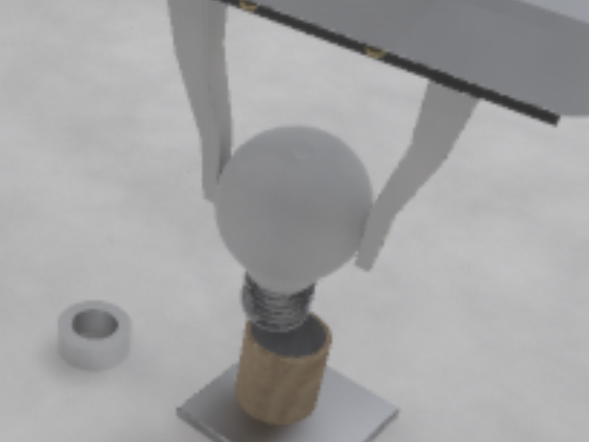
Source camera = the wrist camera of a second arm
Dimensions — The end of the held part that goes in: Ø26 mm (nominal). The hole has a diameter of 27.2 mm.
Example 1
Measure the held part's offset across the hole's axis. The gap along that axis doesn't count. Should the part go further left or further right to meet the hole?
right
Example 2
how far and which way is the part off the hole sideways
6.6 mm left
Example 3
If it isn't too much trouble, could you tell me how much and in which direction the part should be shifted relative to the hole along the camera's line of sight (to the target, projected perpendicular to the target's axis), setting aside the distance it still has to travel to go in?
9.4 mm toward the camera
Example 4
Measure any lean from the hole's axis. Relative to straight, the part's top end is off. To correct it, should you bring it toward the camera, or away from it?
away
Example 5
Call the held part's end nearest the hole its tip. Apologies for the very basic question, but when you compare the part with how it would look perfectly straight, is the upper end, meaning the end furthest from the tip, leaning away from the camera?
No
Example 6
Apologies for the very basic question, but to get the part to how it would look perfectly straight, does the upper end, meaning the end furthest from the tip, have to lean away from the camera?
Yes
